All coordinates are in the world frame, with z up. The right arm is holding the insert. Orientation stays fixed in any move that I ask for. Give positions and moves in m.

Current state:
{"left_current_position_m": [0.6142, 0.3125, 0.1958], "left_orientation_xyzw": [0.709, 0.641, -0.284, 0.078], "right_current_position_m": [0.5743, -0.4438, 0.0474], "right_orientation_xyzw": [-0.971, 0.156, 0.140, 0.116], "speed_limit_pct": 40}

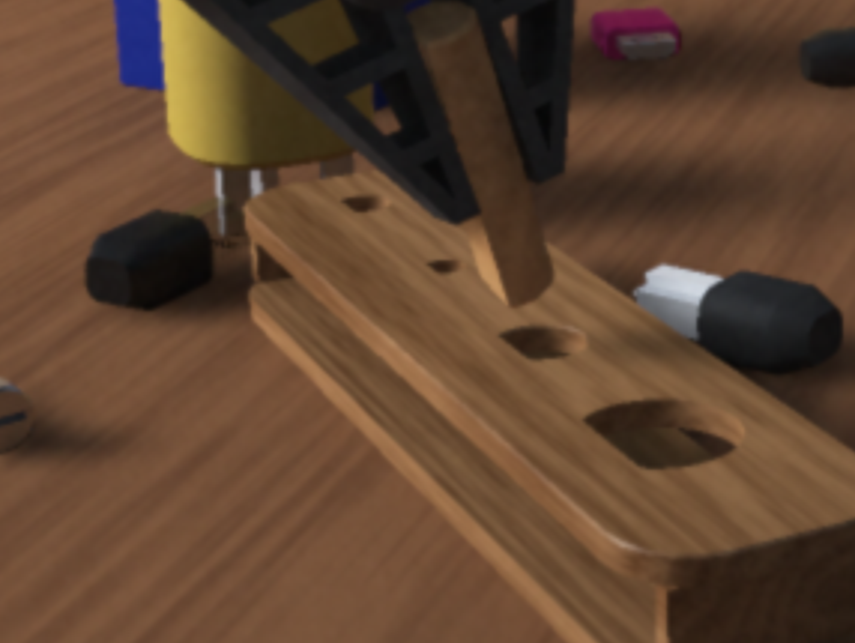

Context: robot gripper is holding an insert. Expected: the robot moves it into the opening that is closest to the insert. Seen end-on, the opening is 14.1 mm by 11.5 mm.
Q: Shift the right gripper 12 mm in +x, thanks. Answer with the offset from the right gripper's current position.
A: [0.0120, 0.0000, 0.0000]
